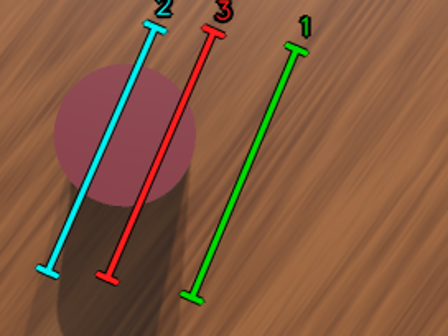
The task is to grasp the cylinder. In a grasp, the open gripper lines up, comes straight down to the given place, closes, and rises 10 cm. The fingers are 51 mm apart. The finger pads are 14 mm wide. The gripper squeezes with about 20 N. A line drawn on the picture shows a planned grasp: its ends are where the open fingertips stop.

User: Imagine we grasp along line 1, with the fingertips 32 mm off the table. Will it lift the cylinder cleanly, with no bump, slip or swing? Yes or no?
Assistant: No
